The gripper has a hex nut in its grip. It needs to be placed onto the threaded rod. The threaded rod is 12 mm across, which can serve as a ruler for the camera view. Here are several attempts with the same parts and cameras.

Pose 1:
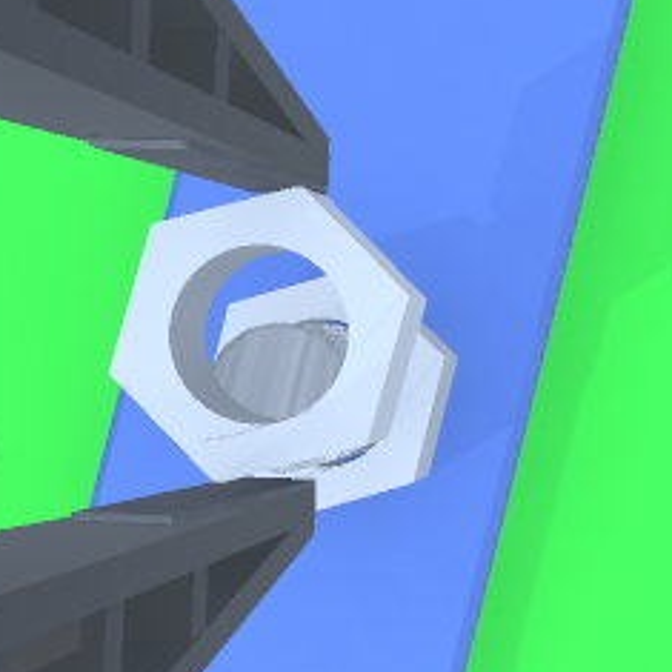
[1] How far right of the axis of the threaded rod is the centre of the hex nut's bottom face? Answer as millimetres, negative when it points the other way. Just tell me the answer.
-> 0.7
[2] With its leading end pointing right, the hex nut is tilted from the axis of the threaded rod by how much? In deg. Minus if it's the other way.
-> 0.0
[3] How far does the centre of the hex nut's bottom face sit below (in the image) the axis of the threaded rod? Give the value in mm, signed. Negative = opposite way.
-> -4.8
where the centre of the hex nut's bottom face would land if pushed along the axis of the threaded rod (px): (288, 335)
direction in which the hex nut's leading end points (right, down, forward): [0.00, 0.04, 1.00]

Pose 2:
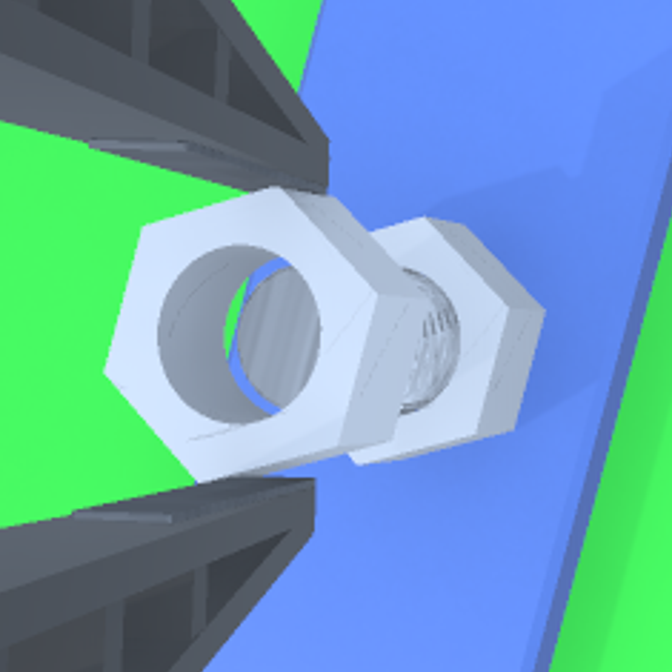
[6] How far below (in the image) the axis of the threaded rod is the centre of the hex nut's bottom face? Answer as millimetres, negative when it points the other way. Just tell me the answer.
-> -0.1
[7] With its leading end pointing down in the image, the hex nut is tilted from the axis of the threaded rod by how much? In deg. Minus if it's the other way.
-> 0.2
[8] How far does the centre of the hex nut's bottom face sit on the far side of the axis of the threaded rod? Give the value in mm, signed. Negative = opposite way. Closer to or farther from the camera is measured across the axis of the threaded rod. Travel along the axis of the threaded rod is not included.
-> 0.1
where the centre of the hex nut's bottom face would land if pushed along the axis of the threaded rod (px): (301, 336)
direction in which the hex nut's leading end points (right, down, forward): [0.25, 0.05, 0.97]

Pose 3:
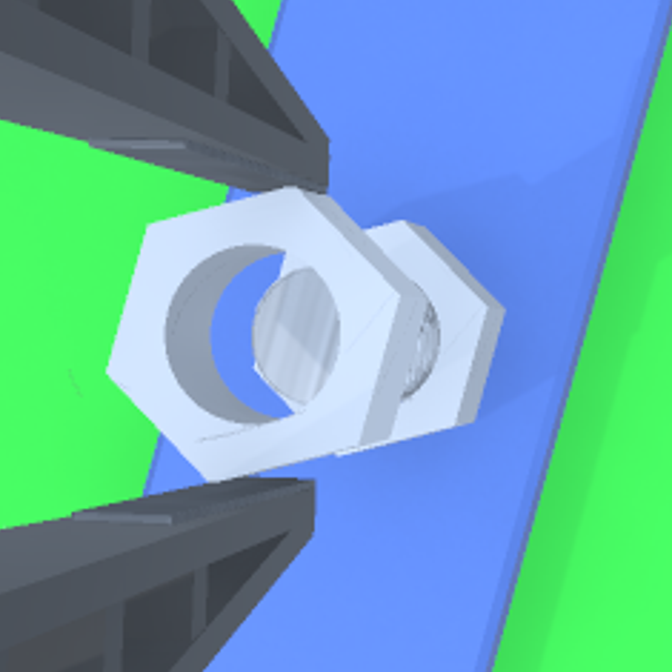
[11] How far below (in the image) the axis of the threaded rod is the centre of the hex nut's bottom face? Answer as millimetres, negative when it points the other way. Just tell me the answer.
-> 0.0
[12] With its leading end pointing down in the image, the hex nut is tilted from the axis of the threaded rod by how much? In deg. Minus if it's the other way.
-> 0.0
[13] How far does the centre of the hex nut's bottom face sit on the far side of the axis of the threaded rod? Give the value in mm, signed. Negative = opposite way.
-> 0.0
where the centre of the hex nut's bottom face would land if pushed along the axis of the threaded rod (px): (319, 336)
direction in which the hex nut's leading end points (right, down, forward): [0.08, 0.04, 1.00]

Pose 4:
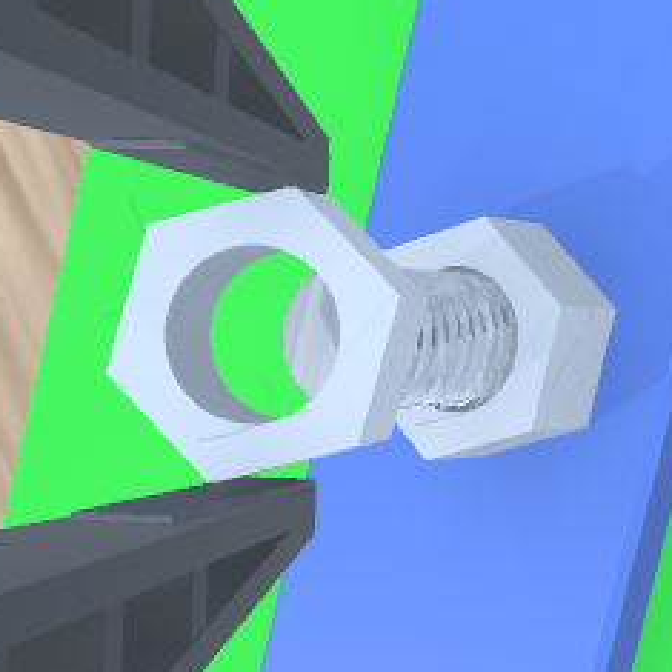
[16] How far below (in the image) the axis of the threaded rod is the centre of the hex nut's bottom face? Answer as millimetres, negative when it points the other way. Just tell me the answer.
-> 0.0
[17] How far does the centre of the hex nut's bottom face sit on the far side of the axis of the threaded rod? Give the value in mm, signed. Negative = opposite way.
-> 0.2
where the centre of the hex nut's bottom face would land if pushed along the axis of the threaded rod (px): (335, 336)
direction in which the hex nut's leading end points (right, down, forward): [0.08, 0.04, 1.00]

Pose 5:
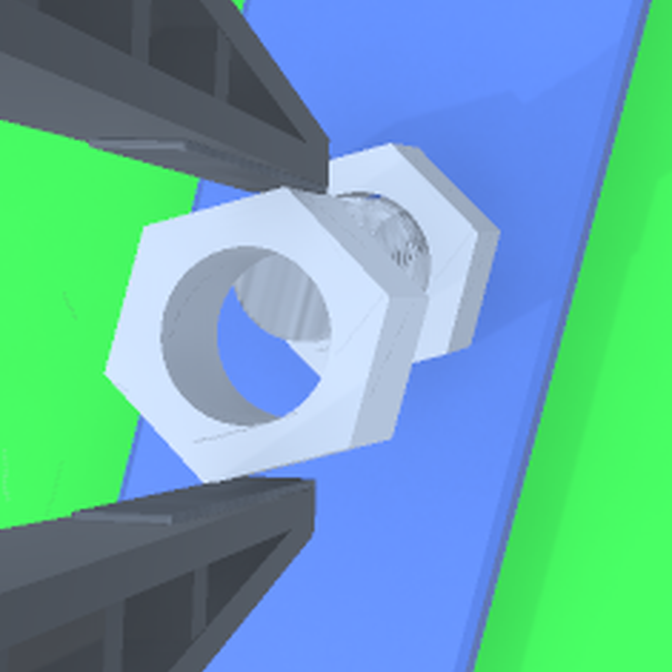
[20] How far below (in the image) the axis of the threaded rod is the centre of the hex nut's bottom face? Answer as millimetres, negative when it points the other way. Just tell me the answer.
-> 5.0
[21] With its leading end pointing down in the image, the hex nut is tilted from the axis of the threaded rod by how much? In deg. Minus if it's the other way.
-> 3.4
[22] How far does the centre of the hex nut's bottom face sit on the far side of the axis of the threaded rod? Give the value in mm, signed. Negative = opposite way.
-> -0.3
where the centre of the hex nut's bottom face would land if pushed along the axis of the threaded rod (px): (313, 331)
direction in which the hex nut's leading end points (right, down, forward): [0.16, 0.02, 0.99]

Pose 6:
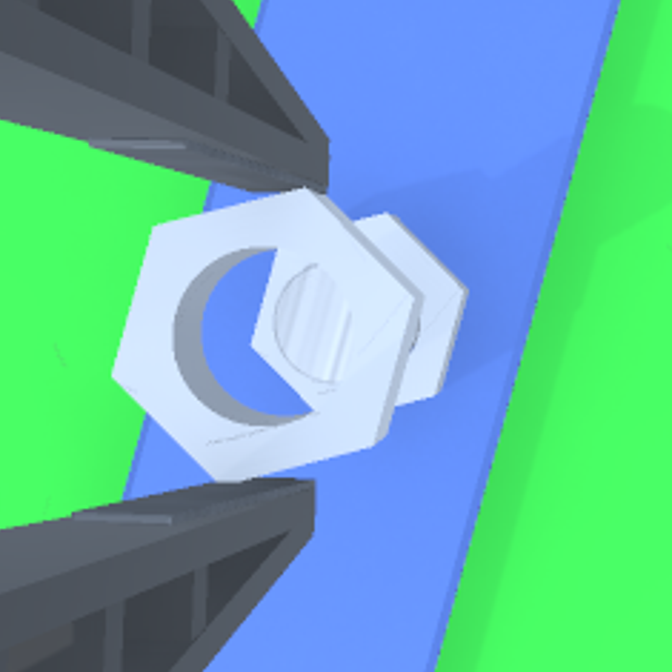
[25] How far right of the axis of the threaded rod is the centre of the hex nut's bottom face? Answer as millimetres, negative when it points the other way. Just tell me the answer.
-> -0.1
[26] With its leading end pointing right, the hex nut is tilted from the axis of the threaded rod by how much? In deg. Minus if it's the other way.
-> 0.1
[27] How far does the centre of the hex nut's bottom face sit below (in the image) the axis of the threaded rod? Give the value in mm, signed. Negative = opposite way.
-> 0.1
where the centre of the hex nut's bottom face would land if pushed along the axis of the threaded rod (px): (334, 323)
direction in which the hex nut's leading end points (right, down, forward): [-0.05, 0.00, 1.00]

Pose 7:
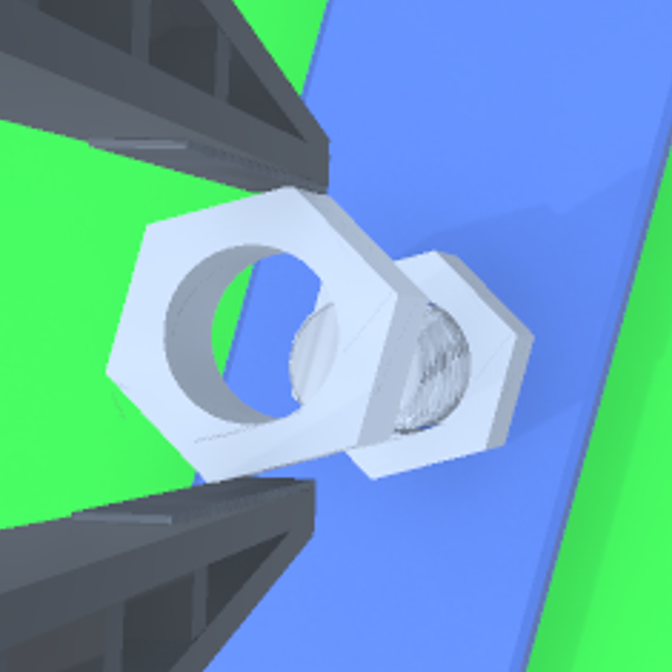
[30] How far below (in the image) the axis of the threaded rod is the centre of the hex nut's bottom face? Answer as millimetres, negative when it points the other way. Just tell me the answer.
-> -2.4
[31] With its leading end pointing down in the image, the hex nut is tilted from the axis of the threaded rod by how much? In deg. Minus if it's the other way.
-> 0.0
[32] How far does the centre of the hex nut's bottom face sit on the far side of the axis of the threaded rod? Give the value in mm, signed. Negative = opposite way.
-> 1.1
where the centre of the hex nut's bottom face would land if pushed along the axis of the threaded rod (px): (342, 337)
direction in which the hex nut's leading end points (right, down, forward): [0.10, 0.04, 0.99]
